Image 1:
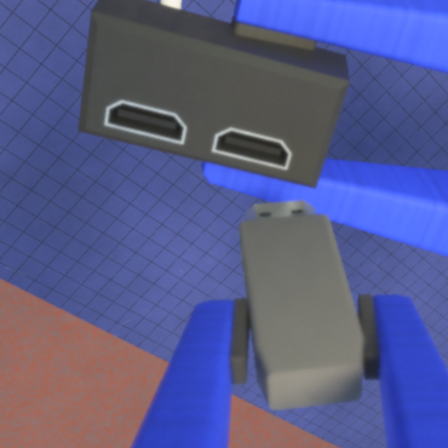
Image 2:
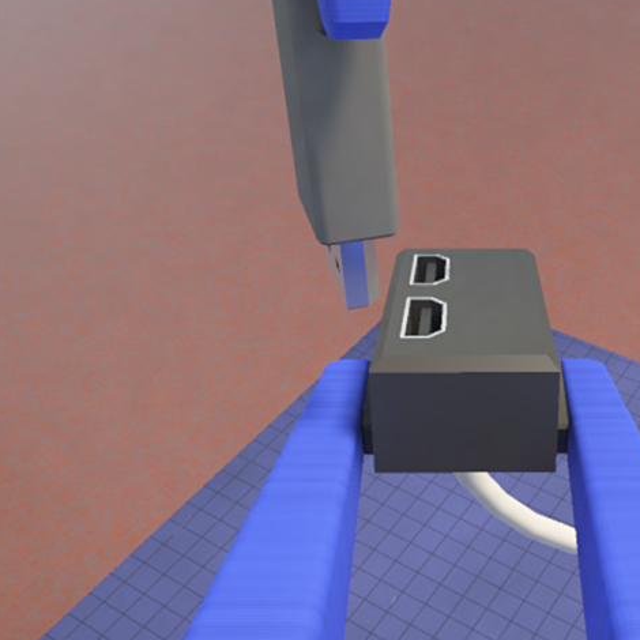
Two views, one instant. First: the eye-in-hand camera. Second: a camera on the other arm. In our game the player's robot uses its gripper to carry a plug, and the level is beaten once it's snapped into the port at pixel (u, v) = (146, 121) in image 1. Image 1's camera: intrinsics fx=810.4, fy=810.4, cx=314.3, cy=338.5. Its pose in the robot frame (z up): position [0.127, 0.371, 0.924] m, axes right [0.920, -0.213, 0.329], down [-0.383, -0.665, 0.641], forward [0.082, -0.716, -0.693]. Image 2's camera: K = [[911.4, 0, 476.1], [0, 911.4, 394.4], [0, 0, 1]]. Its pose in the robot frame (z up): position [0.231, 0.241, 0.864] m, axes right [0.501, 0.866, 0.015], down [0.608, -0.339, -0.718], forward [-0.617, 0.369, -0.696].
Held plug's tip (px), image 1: x=279, y=211
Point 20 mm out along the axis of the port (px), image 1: x=130, y=168
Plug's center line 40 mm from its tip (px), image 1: x=306, y=344
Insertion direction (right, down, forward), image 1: [-0.03, -0.62, 0.78]
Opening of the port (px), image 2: x=430, y=269
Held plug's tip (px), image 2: x=354, y=283
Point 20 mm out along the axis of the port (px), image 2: x=427, y=139
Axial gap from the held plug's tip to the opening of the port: 7 mm
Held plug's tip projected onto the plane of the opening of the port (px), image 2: x=357, y=338
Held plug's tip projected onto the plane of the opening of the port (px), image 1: x=279, y=193
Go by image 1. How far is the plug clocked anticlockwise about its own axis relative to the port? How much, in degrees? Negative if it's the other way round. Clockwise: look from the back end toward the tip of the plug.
17.0
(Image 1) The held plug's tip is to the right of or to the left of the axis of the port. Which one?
Right
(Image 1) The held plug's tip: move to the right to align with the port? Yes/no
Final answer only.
No
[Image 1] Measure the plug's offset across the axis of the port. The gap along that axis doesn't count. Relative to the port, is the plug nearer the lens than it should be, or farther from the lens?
Farther
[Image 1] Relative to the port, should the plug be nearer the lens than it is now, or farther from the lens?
Nearer
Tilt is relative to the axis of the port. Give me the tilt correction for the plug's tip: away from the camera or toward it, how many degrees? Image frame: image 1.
Away from the camera, 1.8°
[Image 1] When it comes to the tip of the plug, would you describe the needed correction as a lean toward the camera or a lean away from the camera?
Away
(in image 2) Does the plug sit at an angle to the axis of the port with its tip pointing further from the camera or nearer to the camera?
Further
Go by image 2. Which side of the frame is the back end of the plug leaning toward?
Left
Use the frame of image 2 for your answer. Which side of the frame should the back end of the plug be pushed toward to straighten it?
Right
